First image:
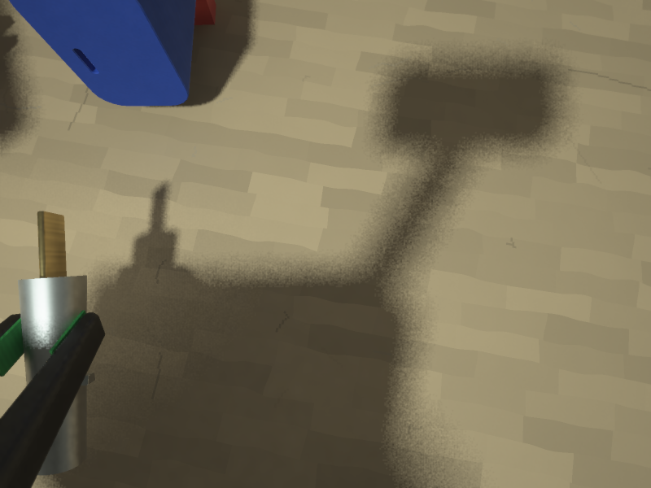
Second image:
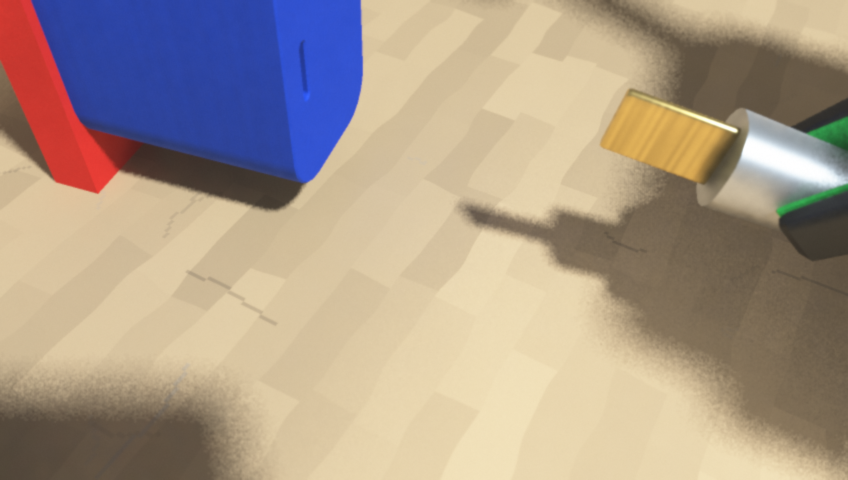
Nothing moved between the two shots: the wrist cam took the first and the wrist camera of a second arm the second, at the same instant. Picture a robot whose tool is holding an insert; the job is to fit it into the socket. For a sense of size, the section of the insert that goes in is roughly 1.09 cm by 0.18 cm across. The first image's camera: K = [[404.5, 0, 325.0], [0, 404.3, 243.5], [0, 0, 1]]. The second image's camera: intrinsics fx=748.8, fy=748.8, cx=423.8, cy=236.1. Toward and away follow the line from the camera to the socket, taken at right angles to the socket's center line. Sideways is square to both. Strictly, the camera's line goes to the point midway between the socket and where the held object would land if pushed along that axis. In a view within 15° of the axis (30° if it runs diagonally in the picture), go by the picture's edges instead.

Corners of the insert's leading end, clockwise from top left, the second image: (628, 87), (628, 93), (599, 146), (600, 140)
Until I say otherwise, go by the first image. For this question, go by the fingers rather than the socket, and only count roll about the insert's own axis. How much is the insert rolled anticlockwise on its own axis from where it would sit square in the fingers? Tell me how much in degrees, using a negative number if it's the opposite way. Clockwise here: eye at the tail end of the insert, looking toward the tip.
-6
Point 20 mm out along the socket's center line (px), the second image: (417, 97)
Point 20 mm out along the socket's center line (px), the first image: (77, 119)
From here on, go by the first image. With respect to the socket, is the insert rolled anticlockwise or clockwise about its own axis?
Clockwise
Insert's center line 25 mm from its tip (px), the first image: (54, 305)
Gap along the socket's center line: 51 mm
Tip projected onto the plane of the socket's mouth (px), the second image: (301, 49)
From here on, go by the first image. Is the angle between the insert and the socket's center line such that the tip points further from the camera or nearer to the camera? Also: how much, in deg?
Nearer, 8°
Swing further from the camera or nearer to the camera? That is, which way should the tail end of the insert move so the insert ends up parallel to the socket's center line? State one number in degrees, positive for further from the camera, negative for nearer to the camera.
-8
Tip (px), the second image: (613, 117)
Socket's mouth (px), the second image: (304, 71)
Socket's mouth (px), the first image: (86, 61)
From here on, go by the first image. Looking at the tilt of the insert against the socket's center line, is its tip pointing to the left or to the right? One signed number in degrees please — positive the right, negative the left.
-9
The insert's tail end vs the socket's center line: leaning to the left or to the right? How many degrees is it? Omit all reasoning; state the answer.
Right, 9°
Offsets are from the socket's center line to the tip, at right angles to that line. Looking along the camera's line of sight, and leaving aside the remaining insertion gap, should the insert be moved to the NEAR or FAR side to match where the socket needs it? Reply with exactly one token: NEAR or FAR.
FAR
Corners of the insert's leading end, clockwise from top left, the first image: (36, 211), (43, 211), (64, 215), (58, 215)
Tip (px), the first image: (51, 213)
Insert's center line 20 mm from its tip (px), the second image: (737, 163)
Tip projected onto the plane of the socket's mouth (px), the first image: (76, 51)
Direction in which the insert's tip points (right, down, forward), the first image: [-0.06, -1.00, 0.04]
